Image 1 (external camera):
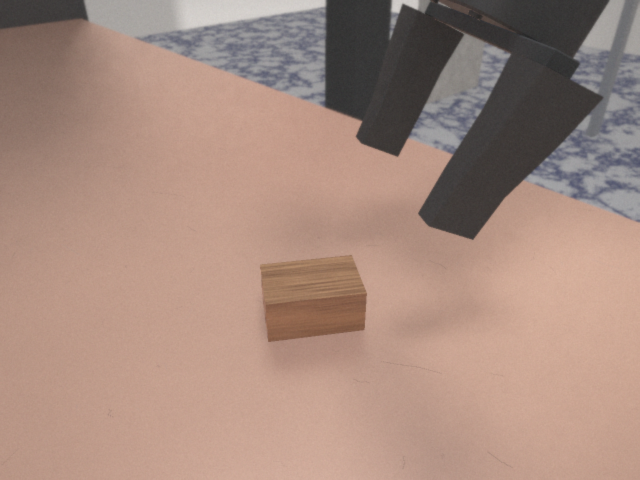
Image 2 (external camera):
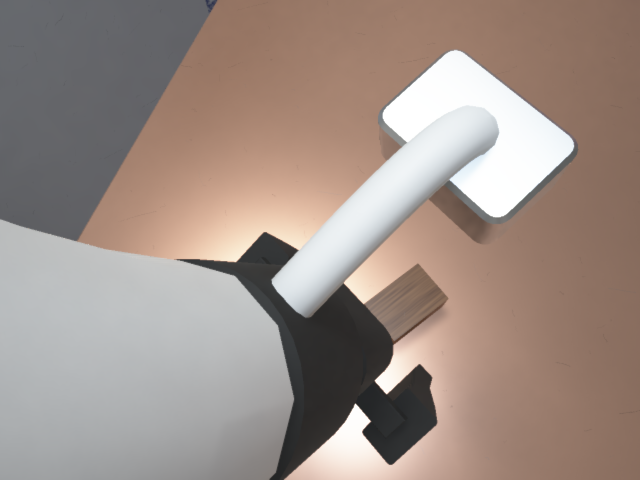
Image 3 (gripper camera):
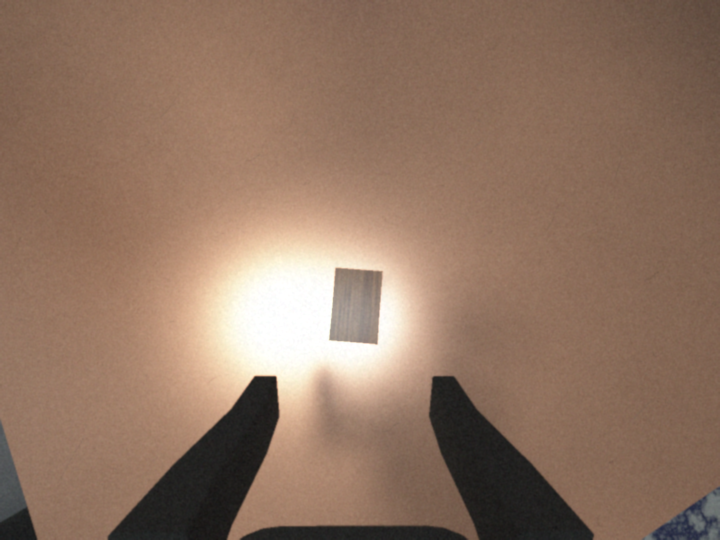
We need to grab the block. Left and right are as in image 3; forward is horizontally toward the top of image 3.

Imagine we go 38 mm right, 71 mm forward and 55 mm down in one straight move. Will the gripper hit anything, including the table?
Yes.
